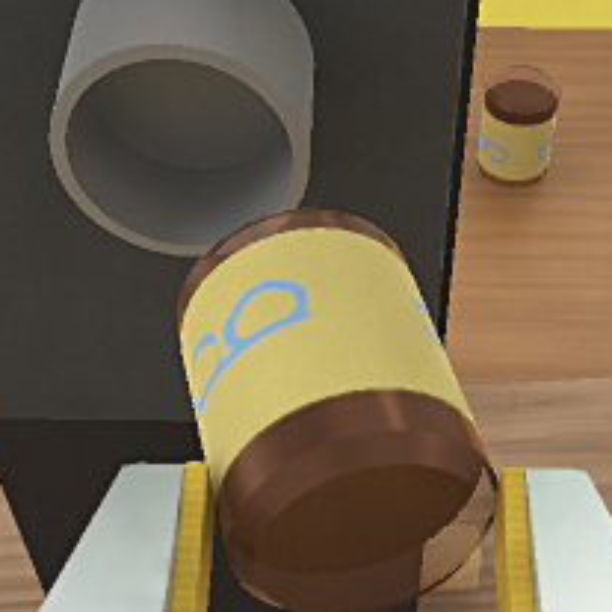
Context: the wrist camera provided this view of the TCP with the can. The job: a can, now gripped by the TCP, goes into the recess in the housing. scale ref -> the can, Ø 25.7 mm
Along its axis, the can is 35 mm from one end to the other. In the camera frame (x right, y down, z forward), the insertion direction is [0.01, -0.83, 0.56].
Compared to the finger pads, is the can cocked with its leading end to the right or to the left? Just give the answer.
Left
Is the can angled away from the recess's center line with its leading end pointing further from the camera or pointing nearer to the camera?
Further
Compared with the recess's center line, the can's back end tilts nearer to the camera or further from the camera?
Nearer
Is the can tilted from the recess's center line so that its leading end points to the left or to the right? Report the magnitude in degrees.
Left, 13°
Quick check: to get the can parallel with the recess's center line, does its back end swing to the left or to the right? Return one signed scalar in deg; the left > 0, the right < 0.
13
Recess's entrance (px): [180, 159]
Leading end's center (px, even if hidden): [291, 297]
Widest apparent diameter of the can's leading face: 199 px
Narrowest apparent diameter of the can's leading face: 152 px
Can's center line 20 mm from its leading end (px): [333, 427]
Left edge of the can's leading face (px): [193, 300]
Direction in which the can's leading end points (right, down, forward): [-0.23, -0.76, 0.61]
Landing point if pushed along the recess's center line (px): [299, 169]
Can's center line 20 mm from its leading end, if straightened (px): [283, 442]
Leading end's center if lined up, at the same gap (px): [162, 287]
